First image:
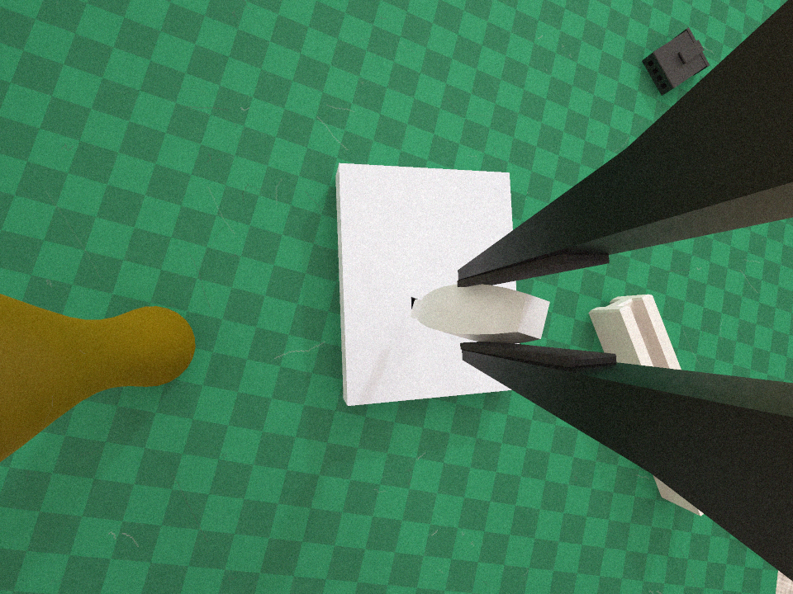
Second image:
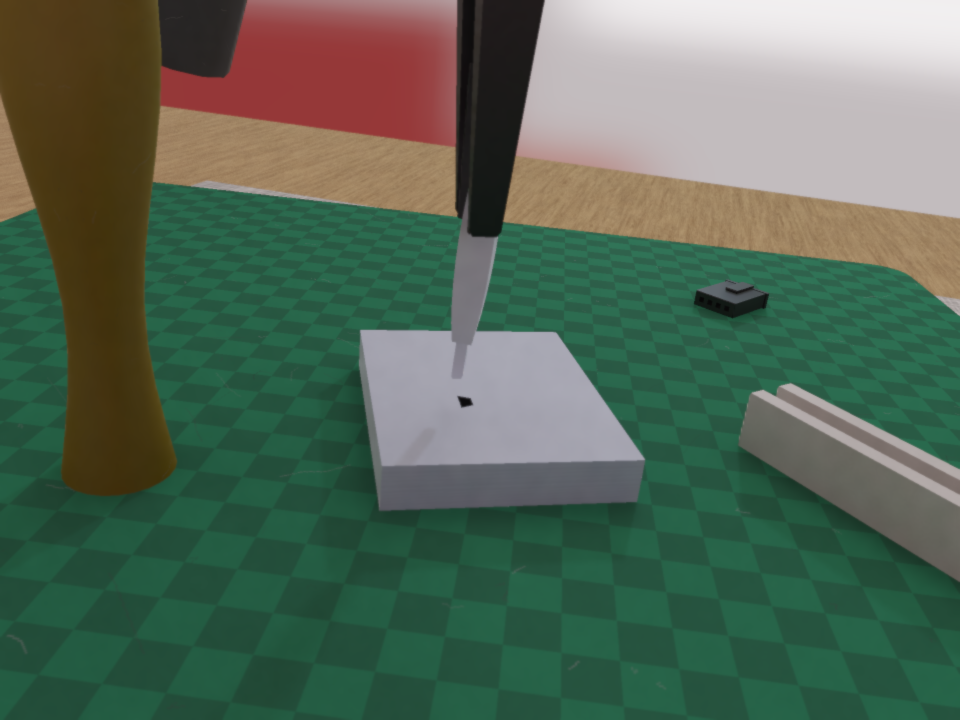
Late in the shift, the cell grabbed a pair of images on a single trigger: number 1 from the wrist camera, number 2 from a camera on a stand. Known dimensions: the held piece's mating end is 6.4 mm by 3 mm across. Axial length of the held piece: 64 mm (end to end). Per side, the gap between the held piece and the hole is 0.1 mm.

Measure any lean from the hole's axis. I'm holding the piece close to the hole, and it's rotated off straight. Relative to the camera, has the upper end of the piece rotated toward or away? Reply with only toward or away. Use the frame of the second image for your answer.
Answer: toward
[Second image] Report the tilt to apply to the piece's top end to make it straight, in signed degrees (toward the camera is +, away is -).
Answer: -2°
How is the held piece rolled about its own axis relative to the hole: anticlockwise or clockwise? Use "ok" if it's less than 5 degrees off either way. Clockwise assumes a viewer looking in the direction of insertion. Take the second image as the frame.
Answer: clockwise
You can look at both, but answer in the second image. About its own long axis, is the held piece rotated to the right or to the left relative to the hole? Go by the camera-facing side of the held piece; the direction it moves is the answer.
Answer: left
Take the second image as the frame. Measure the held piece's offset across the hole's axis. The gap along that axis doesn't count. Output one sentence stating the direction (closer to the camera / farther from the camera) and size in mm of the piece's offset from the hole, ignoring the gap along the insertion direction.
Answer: The piece is 1.9 mm closer to the camera.
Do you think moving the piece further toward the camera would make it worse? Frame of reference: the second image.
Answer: Yes
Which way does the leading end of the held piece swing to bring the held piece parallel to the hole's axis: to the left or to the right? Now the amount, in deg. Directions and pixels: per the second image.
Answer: 3 degrees right
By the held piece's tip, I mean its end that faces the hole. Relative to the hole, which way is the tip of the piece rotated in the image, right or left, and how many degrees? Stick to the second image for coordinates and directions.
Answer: Left, 3 degrees
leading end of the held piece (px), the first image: (415, 309)
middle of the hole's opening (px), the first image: (416, 306)
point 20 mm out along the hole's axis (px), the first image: (435, 304)
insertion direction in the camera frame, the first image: [-0.24, 0.06, 0.97]
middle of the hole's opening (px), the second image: (465, 401)
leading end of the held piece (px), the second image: (457, 375)
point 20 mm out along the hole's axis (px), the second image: (471, 336)
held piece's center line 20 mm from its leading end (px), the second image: (467, 309)
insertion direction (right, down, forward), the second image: [-0.09, 0.91, 0.41]
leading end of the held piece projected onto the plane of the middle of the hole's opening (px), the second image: (455, 403)
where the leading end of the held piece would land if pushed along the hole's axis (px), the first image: (408, 310)
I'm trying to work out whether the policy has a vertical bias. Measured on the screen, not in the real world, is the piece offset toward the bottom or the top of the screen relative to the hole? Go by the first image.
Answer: Bottom
